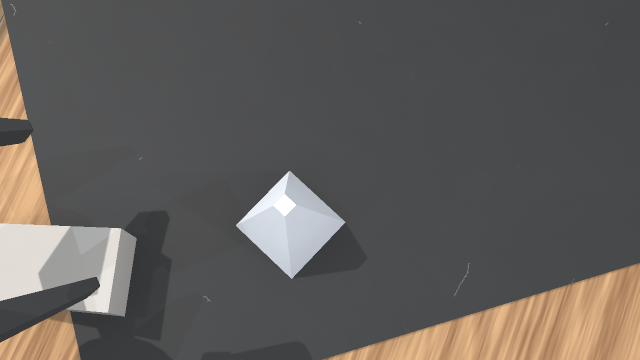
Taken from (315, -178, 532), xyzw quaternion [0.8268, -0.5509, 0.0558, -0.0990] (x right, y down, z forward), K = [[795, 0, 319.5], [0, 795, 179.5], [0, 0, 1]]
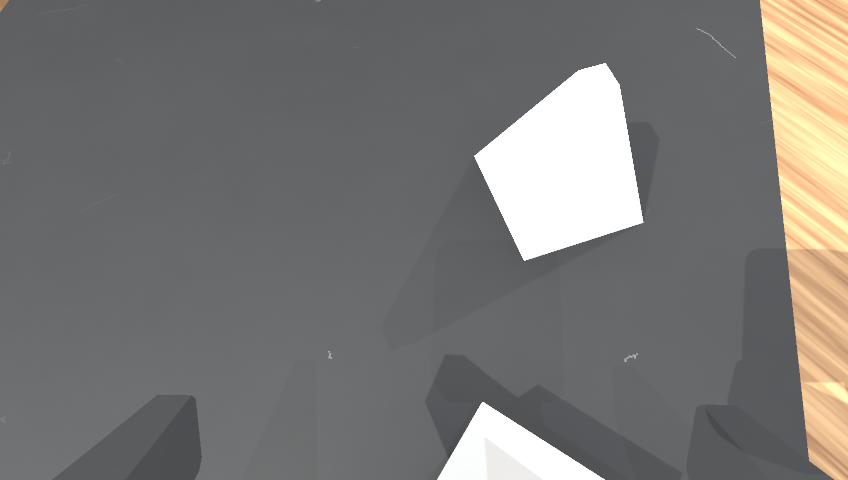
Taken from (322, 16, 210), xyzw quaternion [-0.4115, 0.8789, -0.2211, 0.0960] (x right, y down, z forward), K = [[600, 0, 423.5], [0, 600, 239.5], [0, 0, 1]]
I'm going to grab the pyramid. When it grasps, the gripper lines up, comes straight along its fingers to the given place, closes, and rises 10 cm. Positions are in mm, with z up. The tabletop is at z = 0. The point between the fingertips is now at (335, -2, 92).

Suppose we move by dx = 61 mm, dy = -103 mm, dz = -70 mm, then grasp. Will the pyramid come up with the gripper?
Yes.

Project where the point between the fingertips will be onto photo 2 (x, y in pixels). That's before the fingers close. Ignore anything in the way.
(535, 162)

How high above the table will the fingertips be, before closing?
22 mm

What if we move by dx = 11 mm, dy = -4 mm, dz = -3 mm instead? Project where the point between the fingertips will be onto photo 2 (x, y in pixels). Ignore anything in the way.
(423, 376)

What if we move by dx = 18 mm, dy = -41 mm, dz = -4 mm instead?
(528, 253)

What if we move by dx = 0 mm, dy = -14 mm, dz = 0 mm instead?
(499, 385)

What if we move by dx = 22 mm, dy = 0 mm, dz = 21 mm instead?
(369, 311)

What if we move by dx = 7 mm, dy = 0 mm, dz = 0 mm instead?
(423, 405)
